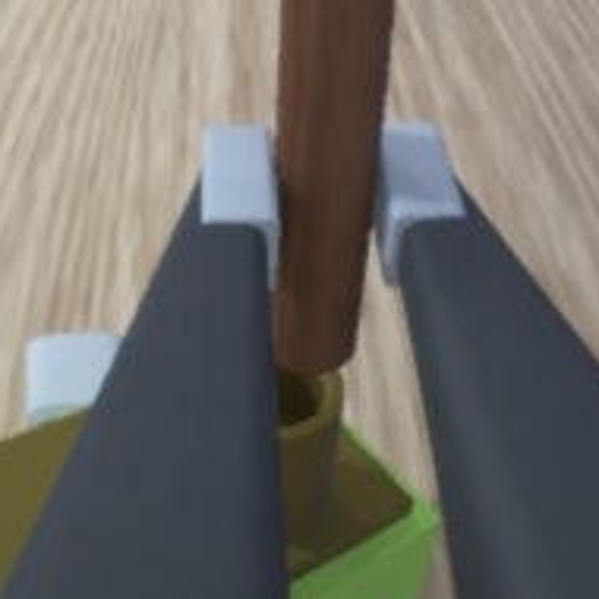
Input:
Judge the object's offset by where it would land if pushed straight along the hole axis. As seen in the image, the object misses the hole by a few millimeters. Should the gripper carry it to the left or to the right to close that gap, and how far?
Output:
To the left, 4.8 mm
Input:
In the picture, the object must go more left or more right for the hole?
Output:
More left
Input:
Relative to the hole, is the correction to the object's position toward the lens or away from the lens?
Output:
Away from the lens
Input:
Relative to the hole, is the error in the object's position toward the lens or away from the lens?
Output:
Toward the lens
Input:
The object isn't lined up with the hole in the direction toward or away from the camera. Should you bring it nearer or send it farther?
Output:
Farther
